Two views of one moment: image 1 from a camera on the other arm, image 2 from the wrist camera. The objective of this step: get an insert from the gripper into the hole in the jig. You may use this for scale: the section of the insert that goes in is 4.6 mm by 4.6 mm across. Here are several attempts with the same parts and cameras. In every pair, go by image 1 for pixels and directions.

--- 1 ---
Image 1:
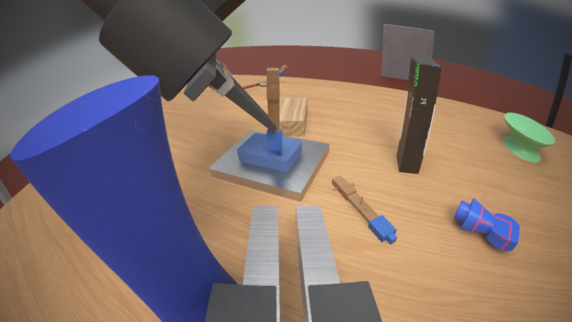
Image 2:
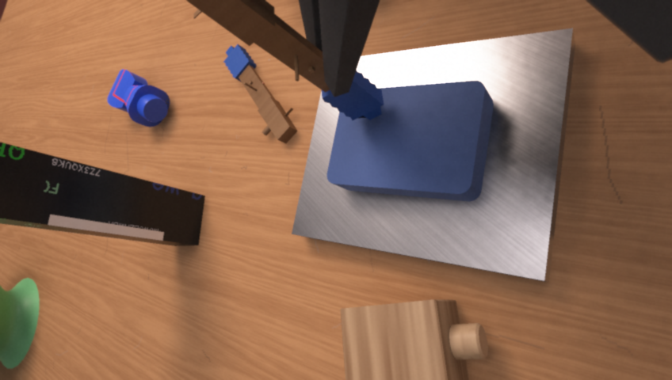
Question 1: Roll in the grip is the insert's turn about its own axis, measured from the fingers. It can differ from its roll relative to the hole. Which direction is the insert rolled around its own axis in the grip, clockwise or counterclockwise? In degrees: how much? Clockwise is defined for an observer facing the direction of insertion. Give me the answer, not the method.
Clockwise, 18°

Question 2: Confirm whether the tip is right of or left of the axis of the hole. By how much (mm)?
Left, 3 mm

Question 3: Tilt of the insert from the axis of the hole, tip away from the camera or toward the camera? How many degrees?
Away, 5°

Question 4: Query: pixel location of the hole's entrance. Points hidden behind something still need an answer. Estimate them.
[279, 153]

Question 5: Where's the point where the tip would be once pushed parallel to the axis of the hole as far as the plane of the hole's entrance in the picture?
[274, 152]

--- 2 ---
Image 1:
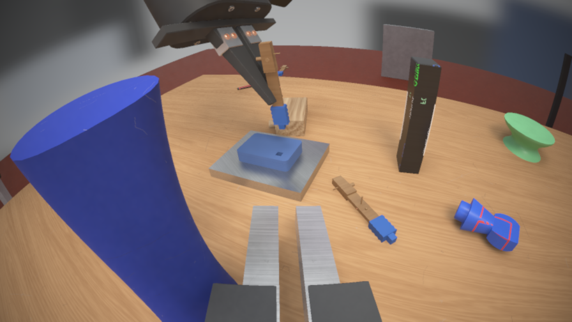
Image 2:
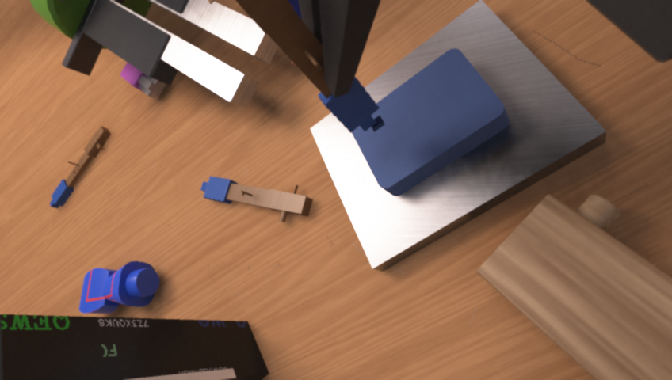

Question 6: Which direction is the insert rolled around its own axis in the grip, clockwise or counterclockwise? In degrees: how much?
Counterclockwise, 7°

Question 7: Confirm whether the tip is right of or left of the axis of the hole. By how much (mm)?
Right, 5 mm

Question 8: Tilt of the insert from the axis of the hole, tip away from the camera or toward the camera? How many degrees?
Away, 4°

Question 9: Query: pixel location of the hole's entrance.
[279, 153]

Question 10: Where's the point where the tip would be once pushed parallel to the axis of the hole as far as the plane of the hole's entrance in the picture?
[284, 147]

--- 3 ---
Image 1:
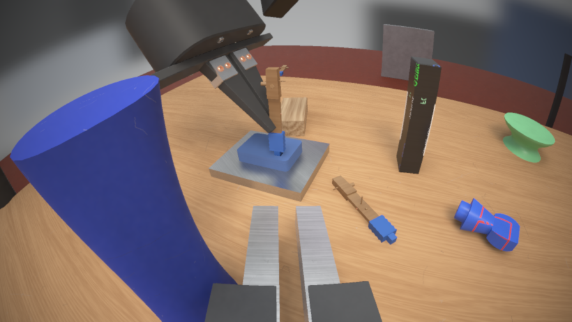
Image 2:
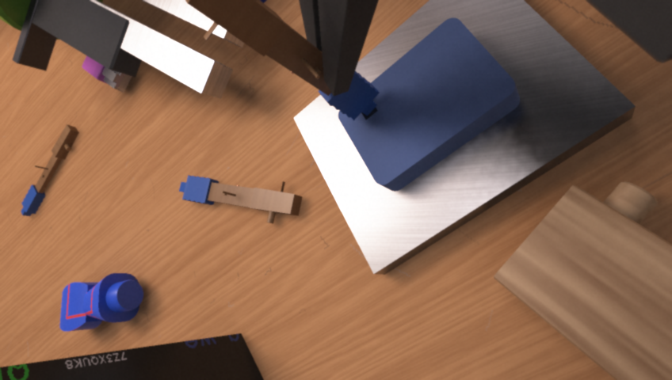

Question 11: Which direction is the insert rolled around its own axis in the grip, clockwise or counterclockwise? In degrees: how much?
Counterclockwise, 9°

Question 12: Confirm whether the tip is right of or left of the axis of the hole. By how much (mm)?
Left, 1 mm

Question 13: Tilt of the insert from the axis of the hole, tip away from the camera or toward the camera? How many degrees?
Away, 1°

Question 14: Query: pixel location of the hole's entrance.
[279, 153]

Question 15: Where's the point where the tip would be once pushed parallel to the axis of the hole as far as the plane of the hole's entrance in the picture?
[278, 154]
